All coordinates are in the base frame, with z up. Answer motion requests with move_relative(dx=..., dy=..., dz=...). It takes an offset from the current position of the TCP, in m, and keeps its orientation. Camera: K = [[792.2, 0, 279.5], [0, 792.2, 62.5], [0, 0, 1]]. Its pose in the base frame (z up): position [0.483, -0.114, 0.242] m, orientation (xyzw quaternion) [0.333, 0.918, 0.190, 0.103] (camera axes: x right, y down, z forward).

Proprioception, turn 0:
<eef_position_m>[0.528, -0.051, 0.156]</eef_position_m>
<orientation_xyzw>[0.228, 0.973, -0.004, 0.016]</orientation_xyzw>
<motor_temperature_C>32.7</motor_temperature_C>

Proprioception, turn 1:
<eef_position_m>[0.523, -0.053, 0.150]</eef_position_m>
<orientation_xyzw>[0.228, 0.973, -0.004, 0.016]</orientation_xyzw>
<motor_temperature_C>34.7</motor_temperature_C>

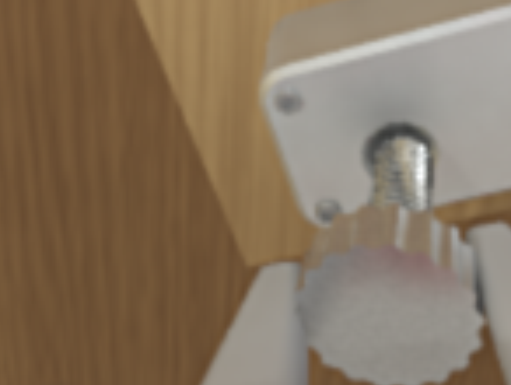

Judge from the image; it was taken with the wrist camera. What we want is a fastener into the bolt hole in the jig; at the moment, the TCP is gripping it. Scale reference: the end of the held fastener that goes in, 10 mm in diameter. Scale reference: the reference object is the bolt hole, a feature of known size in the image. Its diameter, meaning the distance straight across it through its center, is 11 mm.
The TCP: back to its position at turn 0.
move_relative(dx=0.005, dy=0.002, dz=0.006)
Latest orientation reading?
[0.228, 0.973, -0.004, 0.016]
